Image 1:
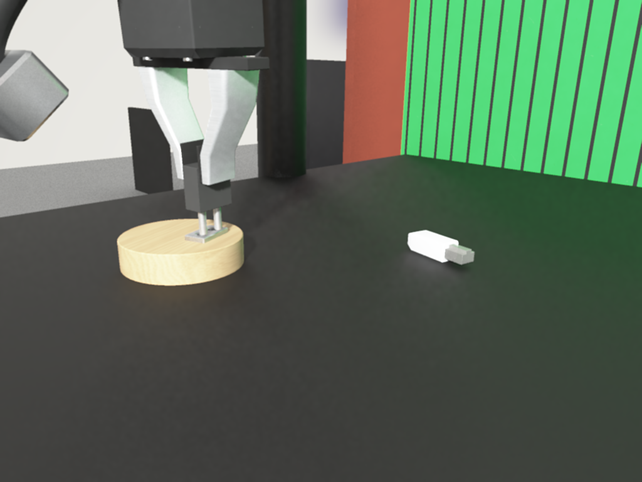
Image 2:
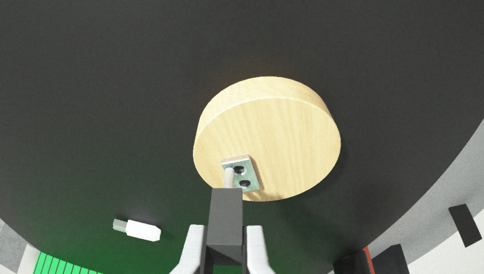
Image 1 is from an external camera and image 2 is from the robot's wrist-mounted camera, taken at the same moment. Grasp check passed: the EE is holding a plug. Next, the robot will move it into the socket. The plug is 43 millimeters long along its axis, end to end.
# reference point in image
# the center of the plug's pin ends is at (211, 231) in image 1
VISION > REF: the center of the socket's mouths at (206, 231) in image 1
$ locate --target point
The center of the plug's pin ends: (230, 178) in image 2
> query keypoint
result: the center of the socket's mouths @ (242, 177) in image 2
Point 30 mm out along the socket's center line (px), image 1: (204, 184)
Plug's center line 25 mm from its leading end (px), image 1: (208, 192)
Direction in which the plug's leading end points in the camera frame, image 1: [0.00, 0.94, 0.35]
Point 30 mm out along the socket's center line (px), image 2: (242, 229)
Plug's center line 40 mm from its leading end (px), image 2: (226, 250)
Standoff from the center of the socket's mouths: 1.6 mm
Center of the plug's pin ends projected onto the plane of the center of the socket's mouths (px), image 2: (230, 176)
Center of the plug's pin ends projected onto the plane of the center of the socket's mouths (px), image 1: (211, 233)
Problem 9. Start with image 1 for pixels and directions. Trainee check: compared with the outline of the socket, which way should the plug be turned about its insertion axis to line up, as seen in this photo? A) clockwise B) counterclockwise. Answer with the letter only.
B
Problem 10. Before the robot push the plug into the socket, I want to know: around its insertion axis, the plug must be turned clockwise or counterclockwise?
Counterclockwise
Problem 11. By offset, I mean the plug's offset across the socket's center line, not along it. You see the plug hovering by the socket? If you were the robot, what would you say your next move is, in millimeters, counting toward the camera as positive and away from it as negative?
-5.8 mm
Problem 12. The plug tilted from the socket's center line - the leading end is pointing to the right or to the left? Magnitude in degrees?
Right, 1°
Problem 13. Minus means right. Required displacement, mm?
2.7 mm
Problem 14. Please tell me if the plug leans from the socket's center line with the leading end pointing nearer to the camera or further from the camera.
Further
